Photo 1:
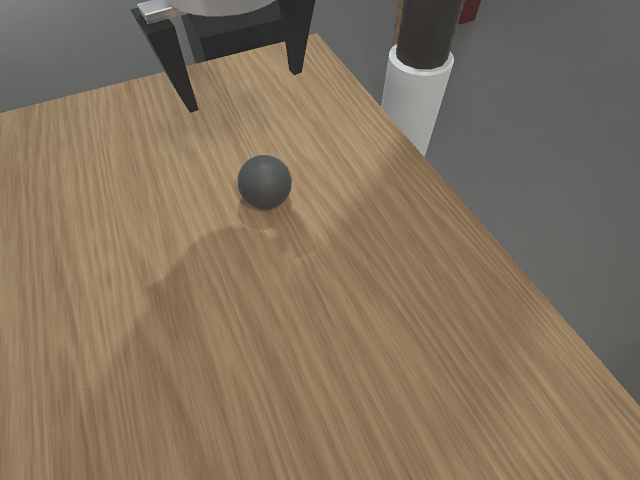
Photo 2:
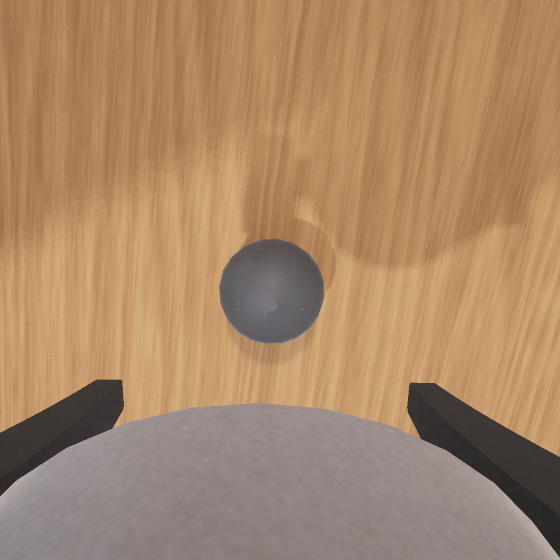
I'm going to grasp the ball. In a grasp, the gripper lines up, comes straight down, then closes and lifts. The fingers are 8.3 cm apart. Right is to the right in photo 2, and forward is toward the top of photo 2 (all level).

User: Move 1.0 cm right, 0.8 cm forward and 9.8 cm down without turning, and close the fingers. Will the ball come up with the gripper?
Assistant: Yes.

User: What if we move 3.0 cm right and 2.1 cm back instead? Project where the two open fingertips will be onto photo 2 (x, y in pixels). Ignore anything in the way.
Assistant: (228, 456) and (500, 458)

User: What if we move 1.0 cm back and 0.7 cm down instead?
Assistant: (133, 411) and (399, 413)

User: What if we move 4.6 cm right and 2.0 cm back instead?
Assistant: (280, 452) and (552, 454)

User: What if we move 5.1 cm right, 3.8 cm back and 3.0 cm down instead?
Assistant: (294, 444) and (511, 446)

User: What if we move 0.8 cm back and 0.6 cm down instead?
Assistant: (132, 408) and (400, 410)

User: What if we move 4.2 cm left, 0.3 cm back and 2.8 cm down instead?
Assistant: (31, 363) and (266, 366)
